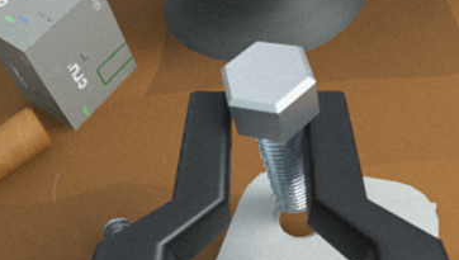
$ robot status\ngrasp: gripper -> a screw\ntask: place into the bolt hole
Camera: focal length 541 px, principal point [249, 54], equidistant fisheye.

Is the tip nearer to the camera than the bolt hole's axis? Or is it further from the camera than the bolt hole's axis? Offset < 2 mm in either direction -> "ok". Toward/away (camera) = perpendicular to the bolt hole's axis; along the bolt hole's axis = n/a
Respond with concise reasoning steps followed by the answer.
Tip at [294, 196], bolt hole at [300, 215]
Gap along the axis ≈ 6.4 mm
Pushed straight in, it lands at [296, 206]
Its miss has a component of 9.2 px further from the camera
Scale that way ≈ 2.92 px/mm
Offset = 9.2 / 2.92 = 3.2 mm
=> Further
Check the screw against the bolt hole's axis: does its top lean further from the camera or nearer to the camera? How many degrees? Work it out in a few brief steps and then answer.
If it were straight, the screw would be seen about 29° from end-on
It's seen about 29° from end-on
Its top leans 29 - 29 = 0°
=> 0 degrees
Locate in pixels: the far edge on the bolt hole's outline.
[295, 196]
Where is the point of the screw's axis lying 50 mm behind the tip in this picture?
[269, 85]
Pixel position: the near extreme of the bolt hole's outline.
[304, 234]
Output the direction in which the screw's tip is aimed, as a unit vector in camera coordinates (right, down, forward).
[0.18, 0.69, 0.71]
